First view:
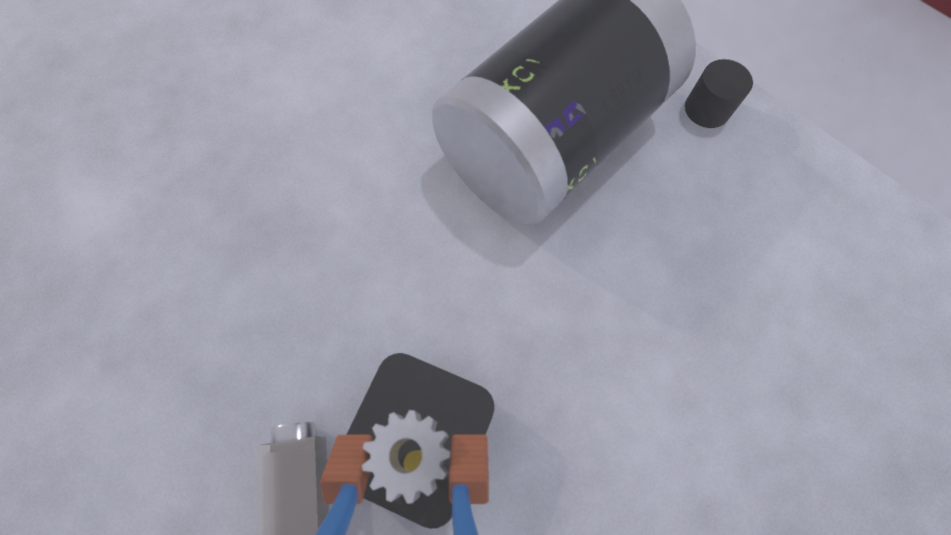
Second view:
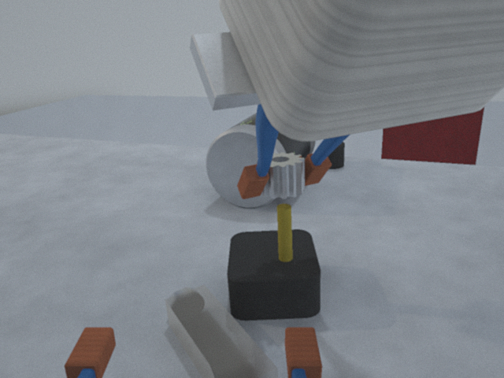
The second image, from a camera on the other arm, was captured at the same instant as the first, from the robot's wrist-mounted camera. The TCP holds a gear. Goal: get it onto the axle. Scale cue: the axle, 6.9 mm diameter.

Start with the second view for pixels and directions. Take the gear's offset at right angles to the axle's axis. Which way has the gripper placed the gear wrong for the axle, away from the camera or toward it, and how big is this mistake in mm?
Away from the camera, 2 mm.

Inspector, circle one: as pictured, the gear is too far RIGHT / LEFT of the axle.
Left

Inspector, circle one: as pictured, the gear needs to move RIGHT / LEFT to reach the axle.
Right

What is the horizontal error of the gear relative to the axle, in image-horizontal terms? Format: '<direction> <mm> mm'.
left 1 mm
